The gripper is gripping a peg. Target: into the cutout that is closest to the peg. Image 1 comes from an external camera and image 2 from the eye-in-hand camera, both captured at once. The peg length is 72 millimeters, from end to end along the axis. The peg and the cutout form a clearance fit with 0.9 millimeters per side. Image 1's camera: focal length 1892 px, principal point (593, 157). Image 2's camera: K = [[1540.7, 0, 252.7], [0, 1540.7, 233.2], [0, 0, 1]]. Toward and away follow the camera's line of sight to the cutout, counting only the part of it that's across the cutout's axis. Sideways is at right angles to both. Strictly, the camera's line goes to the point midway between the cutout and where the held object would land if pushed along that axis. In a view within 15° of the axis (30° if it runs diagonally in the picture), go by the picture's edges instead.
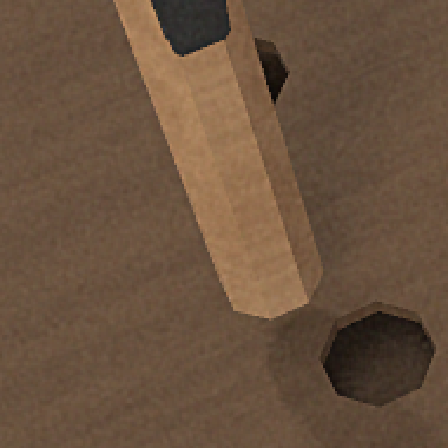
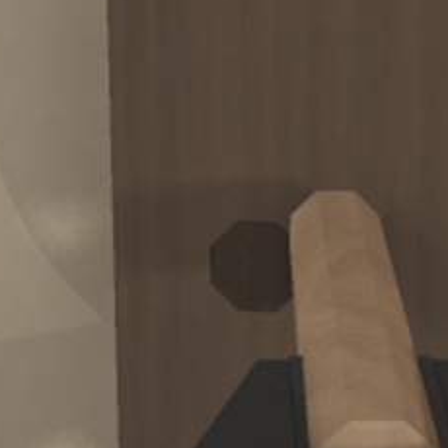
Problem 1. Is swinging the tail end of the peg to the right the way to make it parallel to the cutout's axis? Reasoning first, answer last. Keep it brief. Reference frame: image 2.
Leading end at (334, 231)
50 mm back along its center line: (359, 383)
If it were straight, that would be at (285, 372)
The difference has a component of 72.3 px to the right
At about 10.11 px/mm, that's 72.3 / 10.11 = 7.2 mm
Its tail end leans asin(7.2 / 50) = 8° that way, so its leading end points to the left
So: no
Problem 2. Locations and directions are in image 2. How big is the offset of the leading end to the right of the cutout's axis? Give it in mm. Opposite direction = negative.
7.7
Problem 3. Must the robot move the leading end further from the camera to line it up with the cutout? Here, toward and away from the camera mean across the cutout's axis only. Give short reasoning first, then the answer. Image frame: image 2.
Image 2: leading end at (334, 231), cutout at (257, 266)
Image 1: leading end at (273, 279), cutout at (377, 353)
Let g be the gap along the axis, d the offset away from image 2's camera, and s the offset to the right in image 2
s ≈ 7.7 mm
In image 2 it looks -8.4 mm out along the axis: 0.33 g + 0.94 d - 0.05 s = -8.4
In image 1 it looks 11.7 mm out along the axis: 0.44 g - 0.15 d + 0.88 s = 11.7
Solving: g = 7.4 mm, d = -11.1 mm
So: yes
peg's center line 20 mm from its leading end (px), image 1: (237, 174)
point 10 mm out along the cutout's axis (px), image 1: (367, 316)
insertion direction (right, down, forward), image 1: [0.02, 0.52, 0.86]
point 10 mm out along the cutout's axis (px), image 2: (246, 289)
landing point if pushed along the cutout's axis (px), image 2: (339, 216)
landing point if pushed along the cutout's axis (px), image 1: (282, 307)
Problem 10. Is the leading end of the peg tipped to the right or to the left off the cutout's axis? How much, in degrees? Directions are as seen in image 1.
0 degrees
